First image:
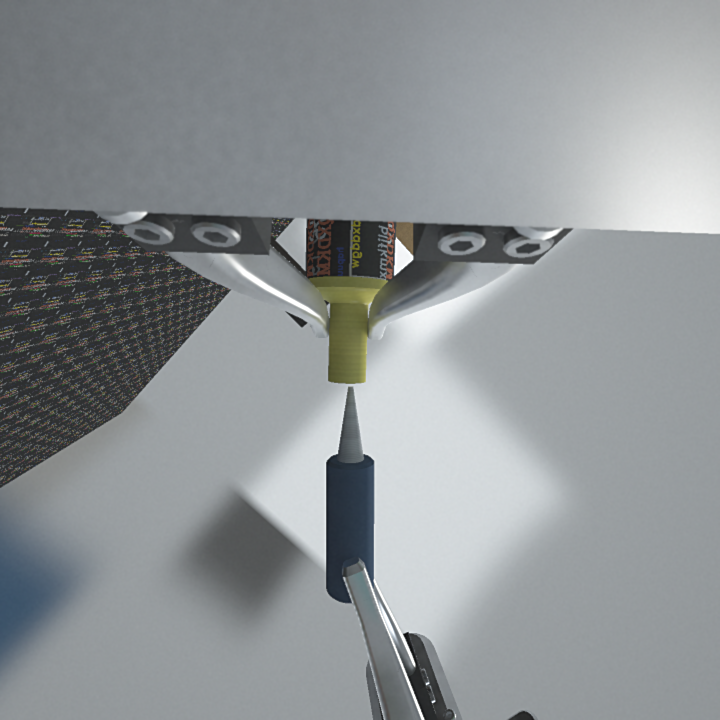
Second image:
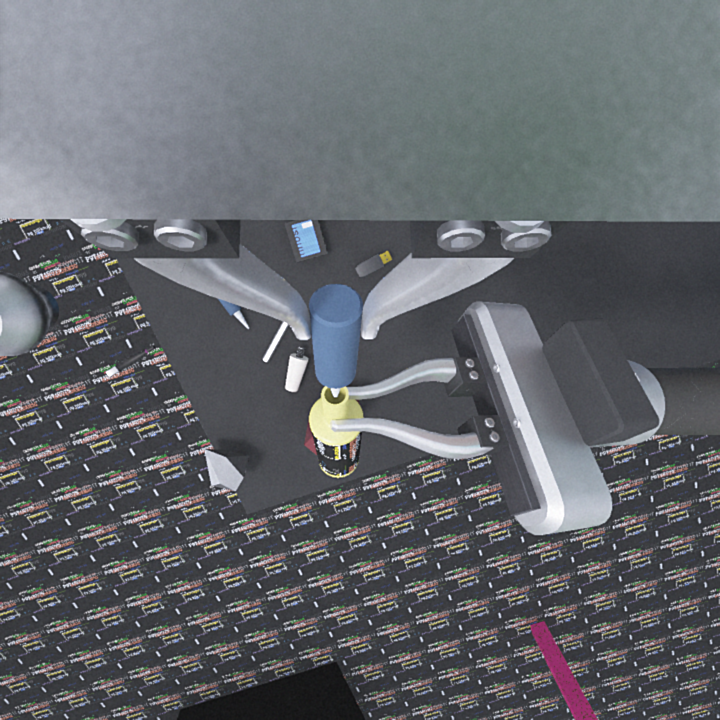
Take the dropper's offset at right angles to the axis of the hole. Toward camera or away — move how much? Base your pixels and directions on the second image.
1.4 mm away from the camera.
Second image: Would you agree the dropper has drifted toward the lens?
Yes
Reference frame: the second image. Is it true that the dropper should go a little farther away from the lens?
Yes
